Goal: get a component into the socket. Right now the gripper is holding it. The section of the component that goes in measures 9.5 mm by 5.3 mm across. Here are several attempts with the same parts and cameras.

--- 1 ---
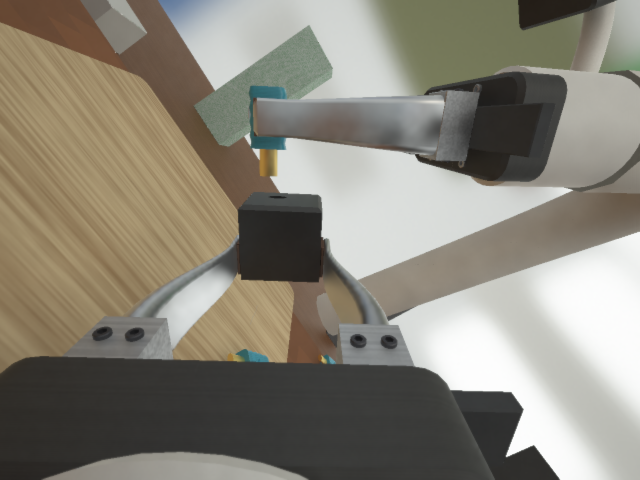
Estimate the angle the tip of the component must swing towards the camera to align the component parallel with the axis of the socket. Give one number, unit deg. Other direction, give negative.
-4
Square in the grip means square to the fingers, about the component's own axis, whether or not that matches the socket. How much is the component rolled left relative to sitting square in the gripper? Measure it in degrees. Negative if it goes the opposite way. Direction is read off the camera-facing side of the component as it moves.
11
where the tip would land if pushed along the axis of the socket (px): (268, 195)

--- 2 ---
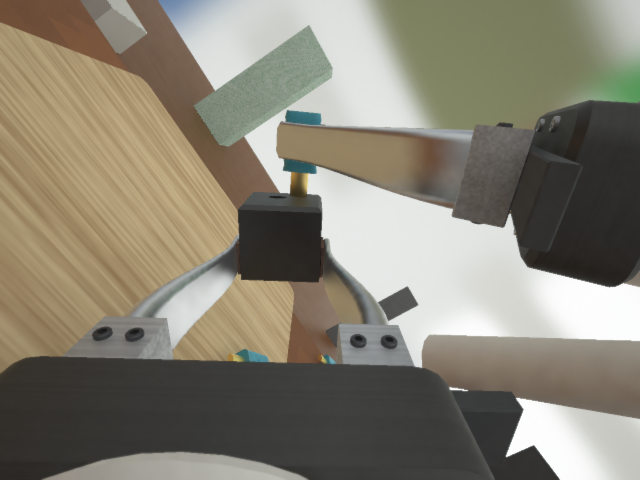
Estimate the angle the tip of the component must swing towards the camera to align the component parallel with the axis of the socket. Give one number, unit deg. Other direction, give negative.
2
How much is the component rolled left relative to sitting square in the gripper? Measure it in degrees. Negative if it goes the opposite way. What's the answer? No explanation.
-28
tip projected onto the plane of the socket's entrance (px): (298, 196)
